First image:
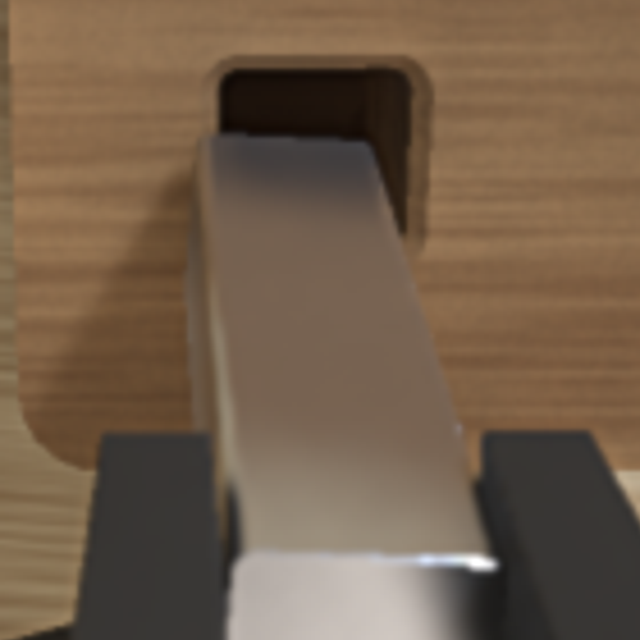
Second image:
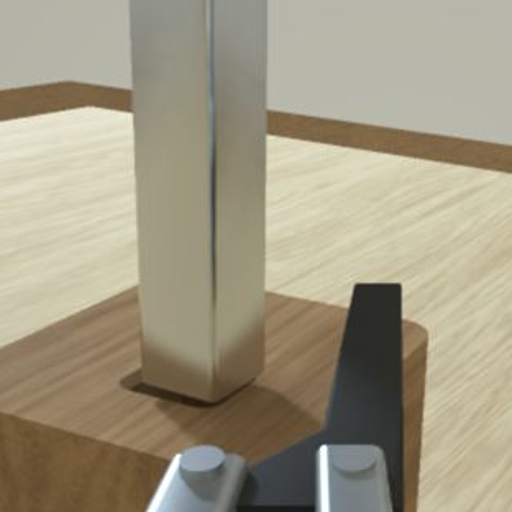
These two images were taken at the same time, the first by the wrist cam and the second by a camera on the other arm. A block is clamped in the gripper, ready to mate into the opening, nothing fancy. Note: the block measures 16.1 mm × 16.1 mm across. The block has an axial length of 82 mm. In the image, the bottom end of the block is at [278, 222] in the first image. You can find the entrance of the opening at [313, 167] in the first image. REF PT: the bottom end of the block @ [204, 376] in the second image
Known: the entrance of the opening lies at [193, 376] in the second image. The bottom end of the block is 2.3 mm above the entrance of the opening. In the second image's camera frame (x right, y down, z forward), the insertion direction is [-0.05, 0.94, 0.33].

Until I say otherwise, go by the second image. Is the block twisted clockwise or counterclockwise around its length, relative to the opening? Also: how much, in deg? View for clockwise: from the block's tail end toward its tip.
Clockwise, 3°
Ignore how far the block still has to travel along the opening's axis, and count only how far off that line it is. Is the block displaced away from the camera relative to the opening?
No
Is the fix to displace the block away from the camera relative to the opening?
Yes
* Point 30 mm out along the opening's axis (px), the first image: [341, 283]
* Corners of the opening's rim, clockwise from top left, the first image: [217, 72], [416, 72], [407, 259], [215, 259]
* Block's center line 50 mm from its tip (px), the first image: [319, 452]
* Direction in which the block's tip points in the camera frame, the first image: [0.00, -0.40, 0.91]
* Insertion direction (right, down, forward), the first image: [0.00, -0.40, 0.91]
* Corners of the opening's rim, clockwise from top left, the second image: [123, 384], [181, 350], [260, 368], [208, 405]
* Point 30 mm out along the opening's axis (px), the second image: [191, 218]
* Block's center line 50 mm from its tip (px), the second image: [200, 94]
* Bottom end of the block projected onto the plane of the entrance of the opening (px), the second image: [204, 388]
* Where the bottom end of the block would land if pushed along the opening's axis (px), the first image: [276, 214]
